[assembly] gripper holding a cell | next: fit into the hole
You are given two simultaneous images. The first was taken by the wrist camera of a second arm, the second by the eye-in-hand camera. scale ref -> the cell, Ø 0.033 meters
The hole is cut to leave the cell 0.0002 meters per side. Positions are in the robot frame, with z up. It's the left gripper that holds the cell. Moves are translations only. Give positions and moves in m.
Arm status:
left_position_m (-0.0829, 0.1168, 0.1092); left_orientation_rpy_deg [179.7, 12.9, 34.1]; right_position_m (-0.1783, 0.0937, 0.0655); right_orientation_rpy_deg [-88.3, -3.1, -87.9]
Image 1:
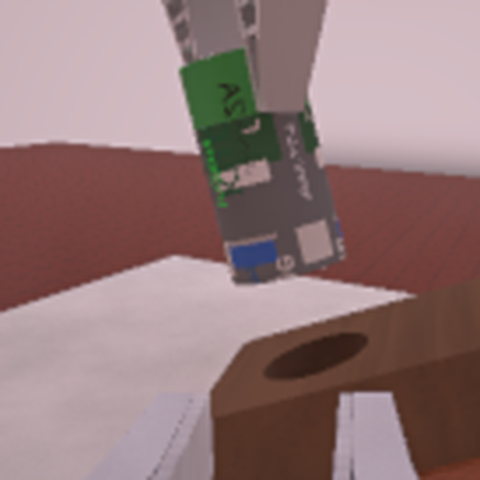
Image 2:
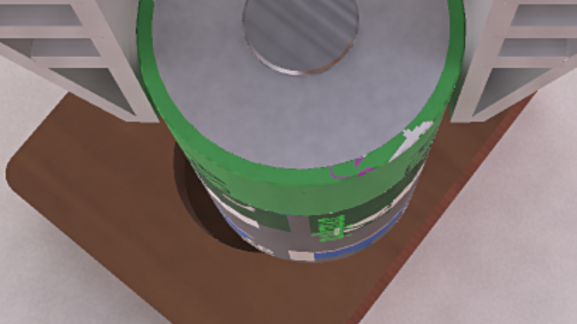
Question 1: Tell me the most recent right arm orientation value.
[-88.3, -3.1, -87.9]
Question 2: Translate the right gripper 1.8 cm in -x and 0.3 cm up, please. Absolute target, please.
(-0.1963, 0.0937, 0.0685)
